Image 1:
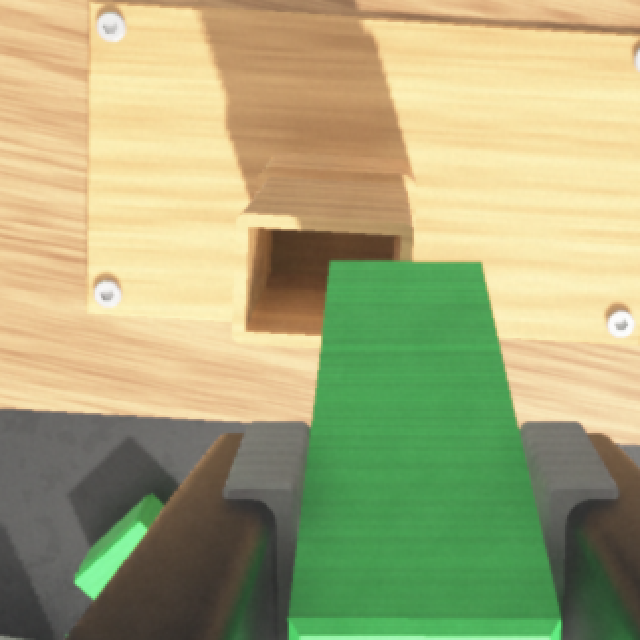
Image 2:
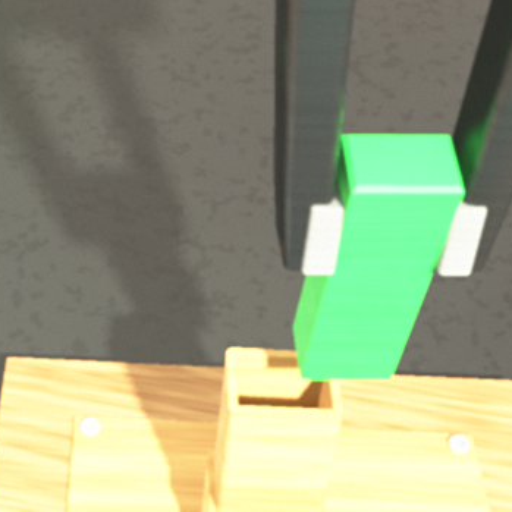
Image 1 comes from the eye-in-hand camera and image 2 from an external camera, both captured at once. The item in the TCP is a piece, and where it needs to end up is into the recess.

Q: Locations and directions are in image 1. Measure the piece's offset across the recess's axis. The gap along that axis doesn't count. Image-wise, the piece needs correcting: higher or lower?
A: Higher
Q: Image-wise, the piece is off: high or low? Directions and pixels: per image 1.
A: Low
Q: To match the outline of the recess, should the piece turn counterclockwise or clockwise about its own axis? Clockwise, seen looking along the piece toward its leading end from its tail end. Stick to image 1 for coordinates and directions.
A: clockwise
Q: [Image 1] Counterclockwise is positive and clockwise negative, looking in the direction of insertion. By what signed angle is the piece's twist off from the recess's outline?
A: +3°
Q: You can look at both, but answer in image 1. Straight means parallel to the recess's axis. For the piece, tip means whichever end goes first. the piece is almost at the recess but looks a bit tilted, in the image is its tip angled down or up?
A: its tip is angled up.
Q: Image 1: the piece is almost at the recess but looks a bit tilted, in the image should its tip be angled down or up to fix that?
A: its tip should be angled down.
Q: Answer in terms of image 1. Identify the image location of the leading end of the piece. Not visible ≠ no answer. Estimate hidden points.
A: (405, 305)
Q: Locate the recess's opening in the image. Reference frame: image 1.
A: (322, 283)
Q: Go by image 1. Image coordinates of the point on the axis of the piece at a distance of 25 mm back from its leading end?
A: (409, 387)
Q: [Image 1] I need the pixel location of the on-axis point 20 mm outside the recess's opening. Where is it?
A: (314, 315)
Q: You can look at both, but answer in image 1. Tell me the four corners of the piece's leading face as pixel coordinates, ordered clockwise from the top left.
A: (337, 264), (475, 264), (472, 345), (338, 345)
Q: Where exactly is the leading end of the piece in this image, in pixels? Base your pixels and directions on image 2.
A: (340, 354)
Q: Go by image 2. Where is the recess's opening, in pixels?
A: (283, 381)
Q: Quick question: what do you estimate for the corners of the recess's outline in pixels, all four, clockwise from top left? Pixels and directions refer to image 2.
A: (234, 354), (327, 358), (334, 410), (237, 405)
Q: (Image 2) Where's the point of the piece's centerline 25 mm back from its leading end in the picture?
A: (357, 301)
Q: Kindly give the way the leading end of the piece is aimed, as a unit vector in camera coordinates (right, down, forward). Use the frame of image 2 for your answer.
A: [-0.02, 0.65, 0.76]
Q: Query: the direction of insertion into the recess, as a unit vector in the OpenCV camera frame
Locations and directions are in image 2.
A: [-0.02, 0.78, 0.62]
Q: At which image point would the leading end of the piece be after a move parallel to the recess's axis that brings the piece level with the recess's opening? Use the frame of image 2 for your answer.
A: (334, 383)
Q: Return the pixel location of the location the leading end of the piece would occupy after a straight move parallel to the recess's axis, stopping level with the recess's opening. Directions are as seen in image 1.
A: (404, 288)
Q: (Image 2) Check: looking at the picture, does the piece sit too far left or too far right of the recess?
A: Too far right
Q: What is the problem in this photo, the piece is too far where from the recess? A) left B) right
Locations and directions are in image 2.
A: B
